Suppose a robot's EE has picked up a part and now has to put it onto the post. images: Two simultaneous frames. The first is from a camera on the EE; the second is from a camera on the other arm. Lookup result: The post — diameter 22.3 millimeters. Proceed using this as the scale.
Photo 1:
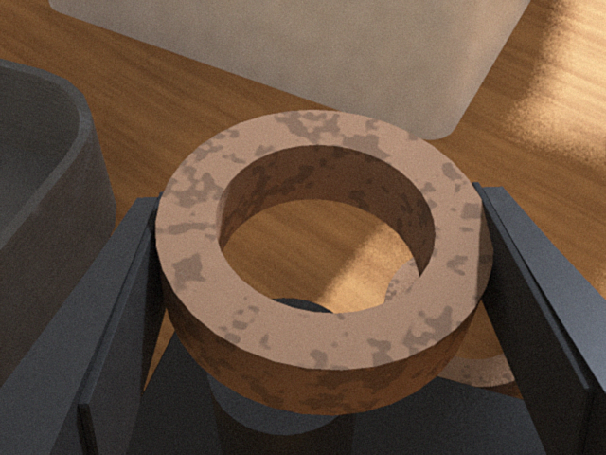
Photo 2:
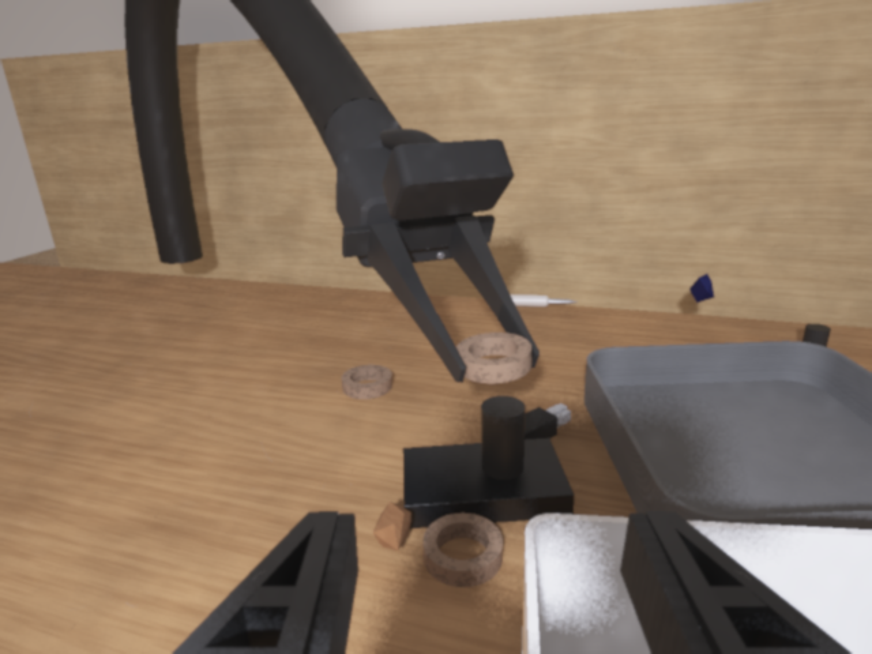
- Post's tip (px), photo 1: (284, 361)
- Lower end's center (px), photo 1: (319, 273)
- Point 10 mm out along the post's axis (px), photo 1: (284, 323)
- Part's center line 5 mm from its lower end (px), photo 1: (322, 247)
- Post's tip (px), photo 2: (503, 406)
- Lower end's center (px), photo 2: (494, 365)
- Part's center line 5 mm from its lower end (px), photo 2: (493, 356)
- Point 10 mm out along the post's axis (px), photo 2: (503, 388)
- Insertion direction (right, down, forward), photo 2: [0.04, 0.93, 0.38]
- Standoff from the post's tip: 23 mm
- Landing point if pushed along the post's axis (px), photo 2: (494, 406)
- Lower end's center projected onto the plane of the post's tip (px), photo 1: (315, 371)

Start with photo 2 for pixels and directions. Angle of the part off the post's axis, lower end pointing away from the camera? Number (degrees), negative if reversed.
+1

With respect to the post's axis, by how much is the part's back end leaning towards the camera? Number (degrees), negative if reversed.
+1

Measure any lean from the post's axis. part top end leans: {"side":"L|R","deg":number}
{"side":"L","deg":3}

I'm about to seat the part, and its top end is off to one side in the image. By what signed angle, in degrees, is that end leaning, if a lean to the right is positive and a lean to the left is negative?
-3°

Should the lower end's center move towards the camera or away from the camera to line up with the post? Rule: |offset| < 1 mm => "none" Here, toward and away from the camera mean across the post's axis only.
none

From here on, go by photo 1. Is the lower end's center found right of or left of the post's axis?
Right
